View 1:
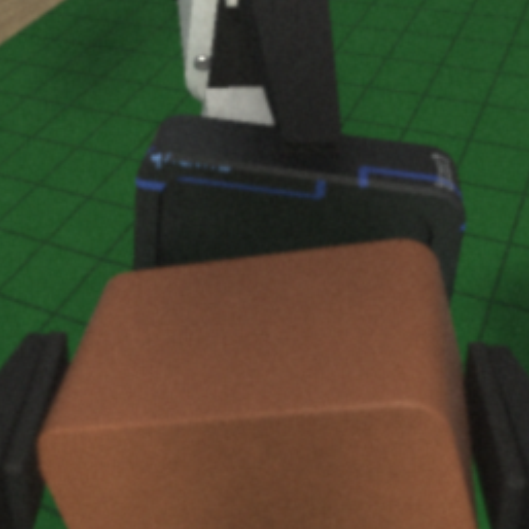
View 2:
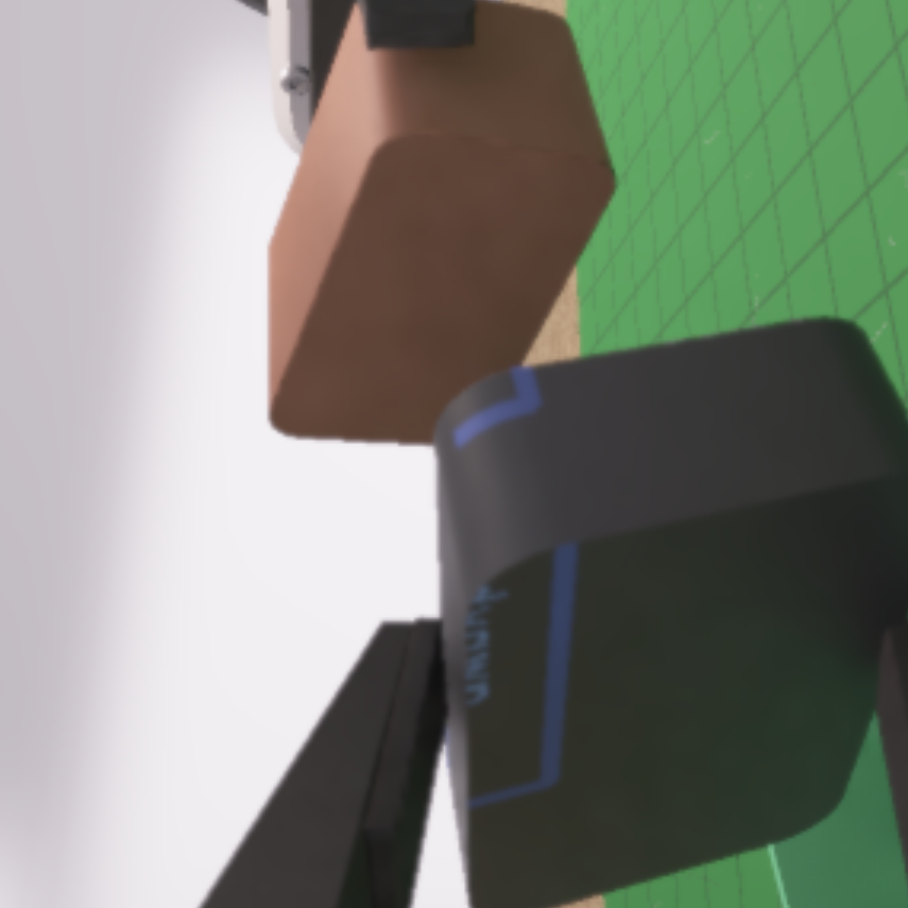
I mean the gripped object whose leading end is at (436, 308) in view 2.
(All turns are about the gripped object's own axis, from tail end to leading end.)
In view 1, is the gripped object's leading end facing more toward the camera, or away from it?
Away
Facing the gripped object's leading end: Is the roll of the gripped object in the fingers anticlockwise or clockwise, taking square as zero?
Clockwise
